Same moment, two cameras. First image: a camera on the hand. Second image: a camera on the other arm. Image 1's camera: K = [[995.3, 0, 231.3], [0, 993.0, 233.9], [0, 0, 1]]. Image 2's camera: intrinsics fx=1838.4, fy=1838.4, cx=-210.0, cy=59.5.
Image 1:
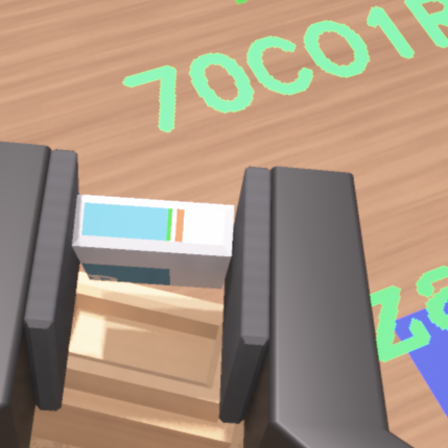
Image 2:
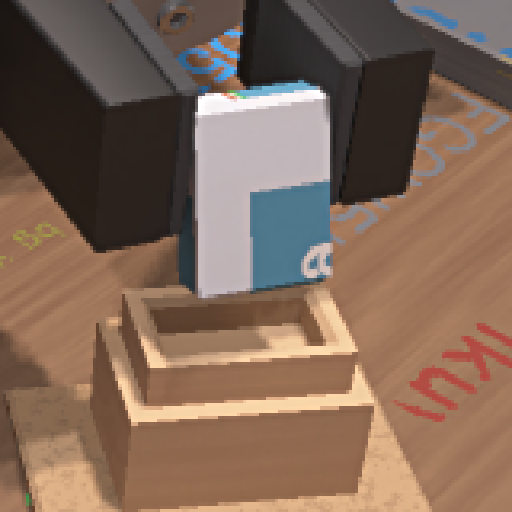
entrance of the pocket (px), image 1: (140, 333)
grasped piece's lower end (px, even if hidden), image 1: (157, 264)
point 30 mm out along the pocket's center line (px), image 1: (150, 185)
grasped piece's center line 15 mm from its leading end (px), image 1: (154, 236)
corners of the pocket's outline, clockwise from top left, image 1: (76, 289), (219, 322), (206, 380), (57, 345)
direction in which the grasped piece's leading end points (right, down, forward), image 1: [-0.05, 0.21, 0.98]
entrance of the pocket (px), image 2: (237, 320)
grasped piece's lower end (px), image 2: (254, 287)
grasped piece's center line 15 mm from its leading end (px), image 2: (252, 146)
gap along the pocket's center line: 9 mm
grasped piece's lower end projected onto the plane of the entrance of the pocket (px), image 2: (245, 349)
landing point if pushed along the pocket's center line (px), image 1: (154, 301)

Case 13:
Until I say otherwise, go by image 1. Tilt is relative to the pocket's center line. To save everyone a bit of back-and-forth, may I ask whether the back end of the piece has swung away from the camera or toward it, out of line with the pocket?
Toward

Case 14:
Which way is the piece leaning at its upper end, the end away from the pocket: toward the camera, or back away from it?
Toward the camera

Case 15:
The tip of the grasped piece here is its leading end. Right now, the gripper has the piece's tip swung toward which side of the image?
Right

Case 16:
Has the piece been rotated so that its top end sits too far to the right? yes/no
no

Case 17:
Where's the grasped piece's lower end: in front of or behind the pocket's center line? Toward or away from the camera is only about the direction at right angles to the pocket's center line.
behind

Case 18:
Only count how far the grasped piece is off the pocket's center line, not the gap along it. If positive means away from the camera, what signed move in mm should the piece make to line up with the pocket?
-4 mm

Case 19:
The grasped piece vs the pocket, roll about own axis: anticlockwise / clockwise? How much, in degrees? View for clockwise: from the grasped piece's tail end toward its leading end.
10° anticlockwise

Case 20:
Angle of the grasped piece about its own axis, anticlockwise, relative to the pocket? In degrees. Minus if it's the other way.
10

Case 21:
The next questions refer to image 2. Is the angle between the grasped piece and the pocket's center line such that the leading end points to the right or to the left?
right

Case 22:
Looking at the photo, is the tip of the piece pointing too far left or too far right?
It's pointing too far right.
